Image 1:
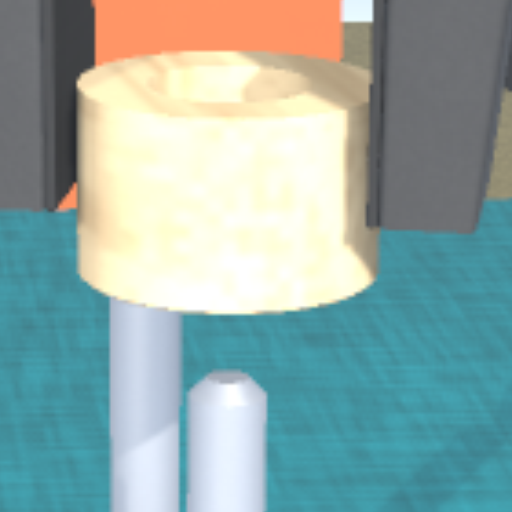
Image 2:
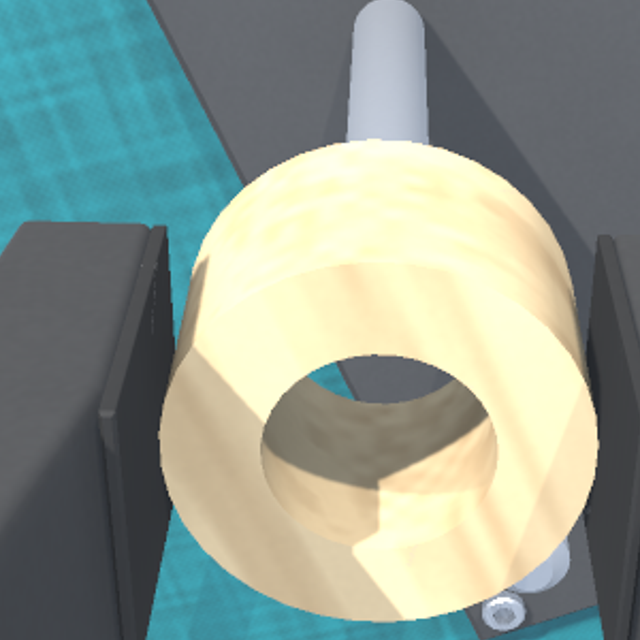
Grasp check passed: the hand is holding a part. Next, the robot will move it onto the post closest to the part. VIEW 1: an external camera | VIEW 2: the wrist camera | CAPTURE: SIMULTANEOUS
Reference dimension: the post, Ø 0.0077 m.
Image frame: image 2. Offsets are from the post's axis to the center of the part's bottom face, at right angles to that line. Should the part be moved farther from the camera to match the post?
Yes

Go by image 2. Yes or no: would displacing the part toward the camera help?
No
